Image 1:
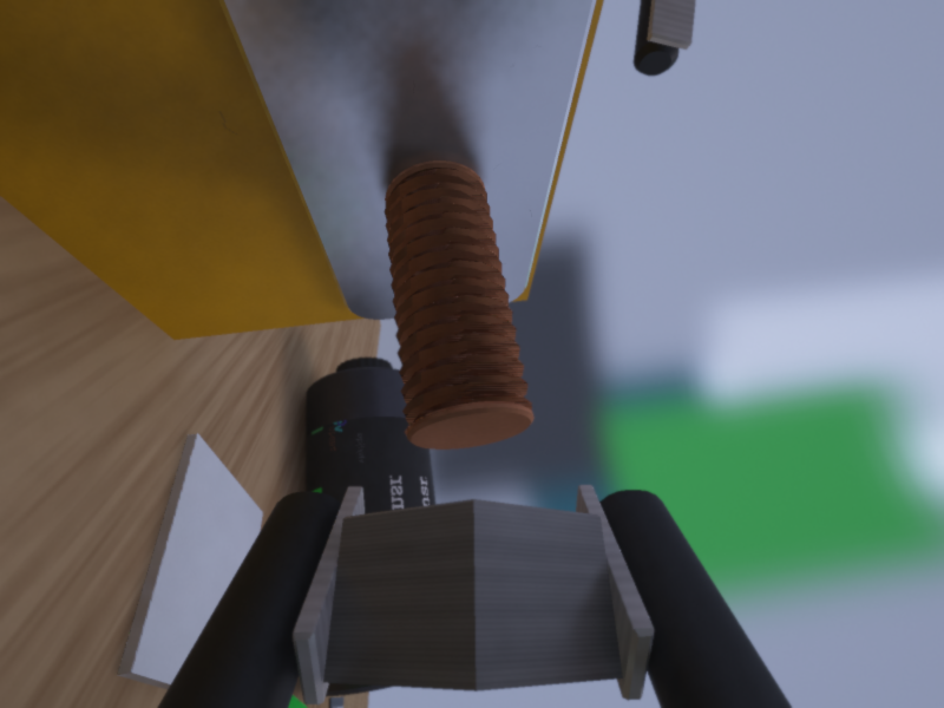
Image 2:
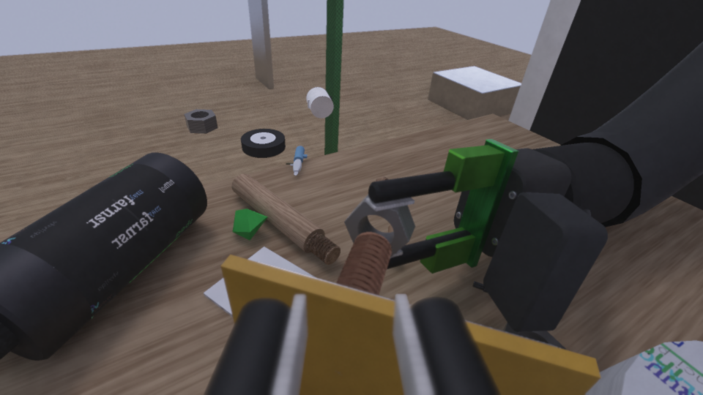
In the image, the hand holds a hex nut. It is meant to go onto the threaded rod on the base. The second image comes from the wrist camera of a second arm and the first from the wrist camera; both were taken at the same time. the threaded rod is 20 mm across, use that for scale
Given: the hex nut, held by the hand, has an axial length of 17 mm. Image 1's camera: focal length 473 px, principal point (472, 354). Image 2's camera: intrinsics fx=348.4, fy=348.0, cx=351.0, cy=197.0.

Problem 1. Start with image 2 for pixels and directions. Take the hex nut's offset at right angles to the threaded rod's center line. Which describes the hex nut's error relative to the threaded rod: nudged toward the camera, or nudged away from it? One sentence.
It's nudged away from the camera.

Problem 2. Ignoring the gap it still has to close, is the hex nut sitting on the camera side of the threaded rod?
No

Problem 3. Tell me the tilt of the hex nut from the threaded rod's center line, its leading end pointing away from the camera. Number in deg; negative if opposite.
-7

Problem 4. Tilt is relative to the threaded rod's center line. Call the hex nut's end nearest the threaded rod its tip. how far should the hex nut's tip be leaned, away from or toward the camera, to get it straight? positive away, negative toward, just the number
+7°

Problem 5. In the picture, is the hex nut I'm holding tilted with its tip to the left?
Yes

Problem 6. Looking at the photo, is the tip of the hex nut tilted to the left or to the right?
To the left.
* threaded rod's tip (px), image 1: (471, 432)
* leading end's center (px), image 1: (471, 528)
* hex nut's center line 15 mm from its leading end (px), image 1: (472, 653)
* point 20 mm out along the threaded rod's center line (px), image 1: (493, 578)
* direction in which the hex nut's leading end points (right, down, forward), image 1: [-0.01, -0.87, 0.50]
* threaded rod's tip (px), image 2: (373, 246)
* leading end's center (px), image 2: (375, 231)
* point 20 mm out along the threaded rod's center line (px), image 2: (382, 222)
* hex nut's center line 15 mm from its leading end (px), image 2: (383, 218)
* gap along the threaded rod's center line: 13.2 mm
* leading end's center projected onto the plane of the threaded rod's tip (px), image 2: (369, 248)
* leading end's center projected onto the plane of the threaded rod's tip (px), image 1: (458, 437)
